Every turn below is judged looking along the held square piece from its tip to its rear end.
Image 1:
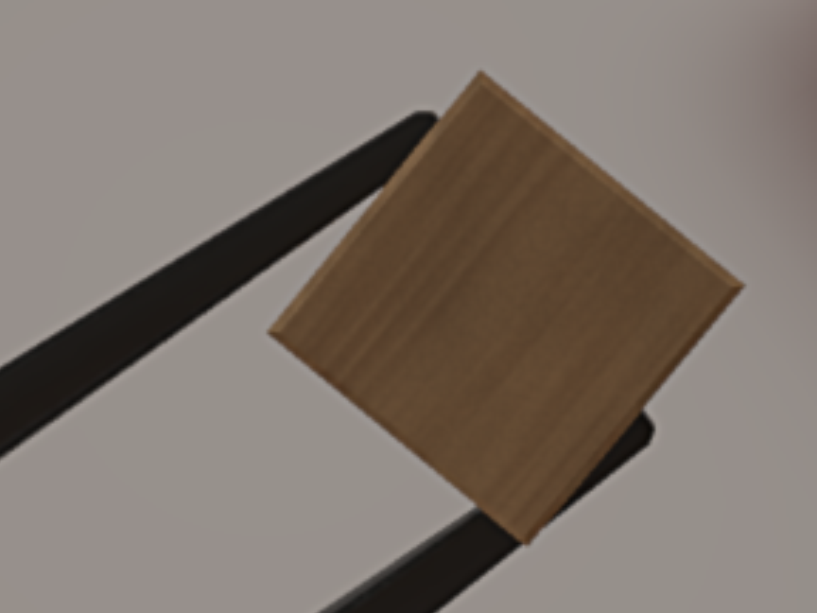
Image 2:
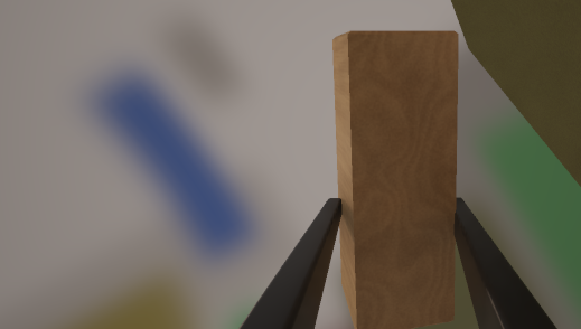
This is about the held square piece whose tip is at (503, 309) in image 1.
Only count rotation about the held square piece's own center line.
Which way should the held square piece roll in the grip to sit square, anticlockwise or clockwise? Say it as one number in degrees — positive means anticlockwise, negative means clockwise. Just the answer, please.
-16
